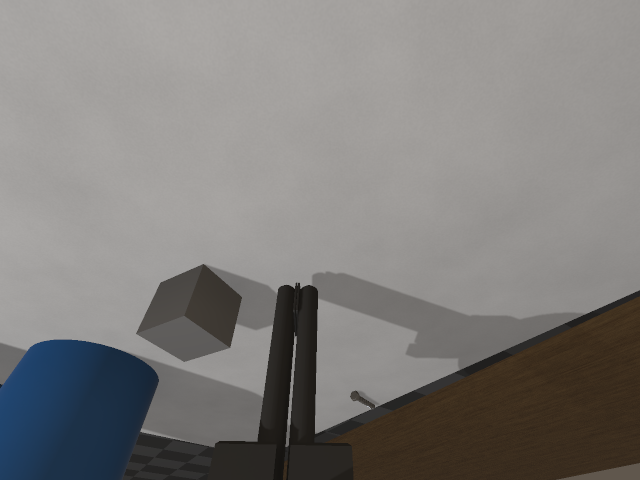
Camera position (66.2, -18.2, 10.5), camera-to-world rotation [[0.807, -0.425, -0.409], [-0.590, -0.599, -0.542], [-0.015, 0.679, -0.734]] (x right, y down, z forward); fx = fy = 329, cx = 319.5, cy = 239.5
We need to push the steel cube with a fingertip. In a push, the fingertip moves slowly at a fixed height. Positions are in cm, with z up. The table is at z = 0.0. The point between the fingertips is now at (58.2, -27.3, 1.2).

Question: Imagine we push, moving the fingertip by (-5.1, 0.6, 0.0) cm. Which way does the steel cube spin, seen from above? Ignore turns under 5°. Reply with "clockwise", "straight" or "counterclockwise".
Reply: clockwise
